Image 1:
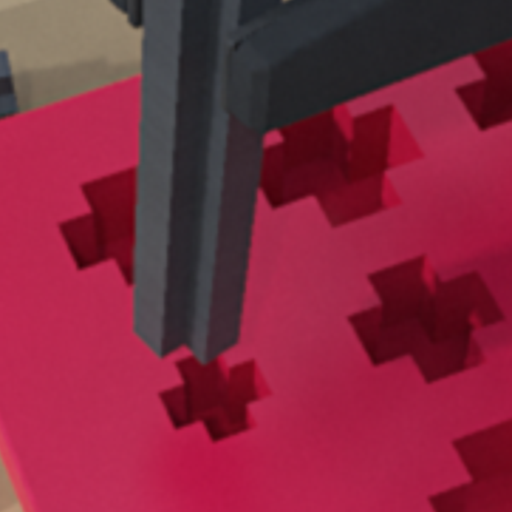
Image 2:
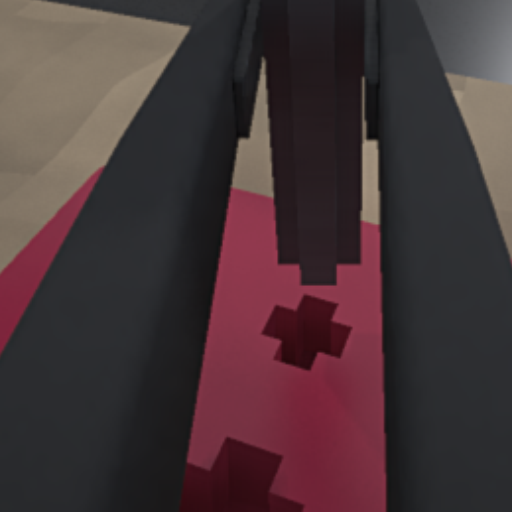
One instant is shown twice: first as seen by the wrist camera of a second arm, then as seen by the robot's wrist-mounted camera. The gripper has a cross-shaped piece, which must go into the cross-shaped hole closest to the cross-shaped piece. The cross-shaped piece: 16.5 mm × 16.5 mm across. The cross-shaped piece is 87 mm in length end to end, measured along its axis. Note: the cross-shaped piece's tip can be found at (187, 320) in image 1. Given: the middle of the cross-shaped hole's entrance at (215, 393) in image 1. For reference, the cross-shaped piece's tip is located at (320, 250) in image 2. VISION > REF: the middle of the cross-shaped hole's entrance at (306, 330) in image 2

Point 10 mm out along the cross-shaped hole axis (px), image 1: (213, 358)
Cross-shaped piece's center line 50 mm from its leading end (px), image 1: (208, 64)
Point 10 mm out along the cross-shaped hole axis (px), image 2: (307, 296)
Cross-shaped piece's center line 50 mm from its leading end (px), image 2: (315, 55)
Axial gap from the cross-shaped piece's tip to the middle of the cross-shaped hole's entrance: 1.99 cm
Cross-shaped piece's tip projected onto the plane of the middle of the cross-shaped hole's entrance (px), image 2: (318, 320)
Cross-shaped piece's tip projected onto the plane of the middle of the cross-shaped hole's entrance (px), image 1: (193, 393)
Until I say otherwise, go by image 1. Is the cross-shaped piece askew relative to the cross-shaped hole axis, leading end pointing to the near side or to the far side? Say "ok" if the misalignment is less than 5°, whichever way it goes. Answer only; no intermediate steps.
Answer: ok
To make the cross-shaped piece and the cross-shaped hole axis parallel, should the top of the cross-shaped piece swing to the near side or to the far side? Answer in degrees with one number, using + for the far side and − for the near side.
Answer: -2.4
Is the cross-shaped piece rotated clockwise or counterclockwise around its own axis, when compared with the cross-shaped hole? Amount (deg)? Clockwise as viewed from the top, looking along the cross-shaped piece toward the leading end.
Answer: Counterclockwise, 17.8°
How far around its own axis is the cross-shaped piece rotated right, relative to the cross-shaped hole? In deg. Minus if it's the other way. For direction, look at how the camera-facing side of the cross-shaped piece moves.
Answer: 17.8
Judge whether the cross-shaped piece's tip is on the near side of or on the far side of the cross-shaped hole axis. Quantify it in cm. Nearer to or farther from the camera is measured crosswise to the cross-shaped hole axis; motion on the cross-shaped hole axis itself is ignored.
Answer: Far side, 0.03 cm
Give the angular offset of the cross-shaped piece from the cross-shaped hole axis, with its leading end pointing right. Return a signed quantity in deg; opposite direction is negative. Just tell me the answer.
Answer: -5.8
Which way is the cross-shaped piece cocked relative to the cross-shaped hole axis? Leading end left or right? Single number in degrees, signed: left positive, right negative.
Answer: 5.8
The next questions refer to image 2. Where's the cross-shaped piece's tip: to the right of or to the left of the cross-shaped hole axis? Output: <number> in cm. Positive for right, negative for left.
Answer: 0.25
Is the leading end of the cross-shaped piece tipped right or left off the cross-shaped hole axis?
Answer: Right
